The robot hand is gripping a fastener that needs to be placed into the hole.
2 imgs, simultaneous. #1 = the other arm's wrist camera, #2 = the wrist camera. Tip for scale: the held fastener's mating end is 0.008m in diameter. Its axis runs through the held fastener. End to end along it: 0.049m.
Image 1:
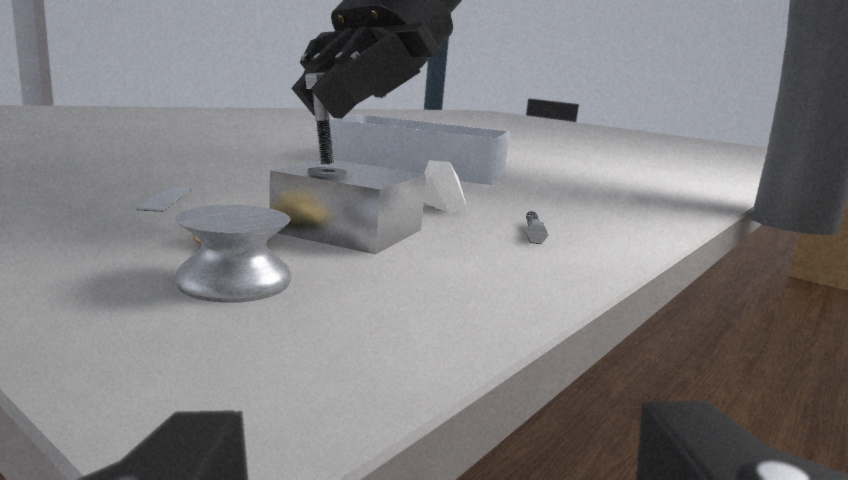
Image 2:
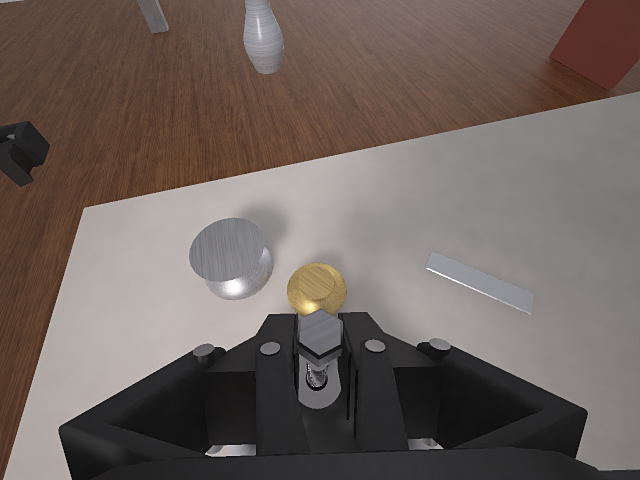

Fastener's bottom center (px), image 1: [327, 163]
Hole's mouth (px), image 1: [327, 170]
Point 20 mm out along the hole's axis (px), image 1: [328, 134]
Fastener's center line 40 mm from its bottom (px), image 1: [319, 89]
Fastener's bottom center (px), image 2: [316, 376]
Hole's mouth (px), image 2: [316, 378]
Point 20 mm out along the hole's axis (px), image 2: [315, 372]
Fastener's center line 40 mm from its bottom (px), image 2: [319, 342]
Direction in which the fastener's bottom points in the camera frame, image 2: [-0.01, 0.65, 0.76]
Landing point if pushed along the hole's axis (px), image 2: [316, 377]
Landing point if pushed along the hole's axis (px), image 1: [327, 170]
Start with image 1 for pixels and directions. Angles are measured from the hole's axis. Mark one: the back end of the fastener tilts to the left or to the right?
left
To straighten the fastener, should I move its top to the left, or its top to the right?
Top to the right
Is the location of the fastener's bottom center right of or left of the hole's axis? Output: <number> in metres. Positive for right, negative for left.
-0.0002
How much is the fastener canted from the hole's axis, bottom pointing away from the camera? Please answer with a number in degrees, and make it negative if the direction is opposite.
1
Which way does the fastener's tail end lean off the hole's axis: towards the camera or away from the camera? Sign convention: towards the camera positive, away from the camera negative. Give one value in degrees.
1
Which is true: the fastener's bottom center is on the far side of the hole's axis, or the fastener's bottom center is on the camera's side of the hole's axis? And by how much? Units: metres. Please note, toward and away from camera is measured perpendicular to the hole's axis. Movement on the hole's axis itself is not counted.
Camera's side, 0.0001 m
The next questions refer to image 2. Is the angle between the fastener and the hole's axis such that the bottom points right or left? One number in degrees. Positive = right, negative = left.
-3
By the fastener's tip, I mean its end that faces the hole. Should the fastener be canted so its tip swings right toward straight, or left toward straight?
Right
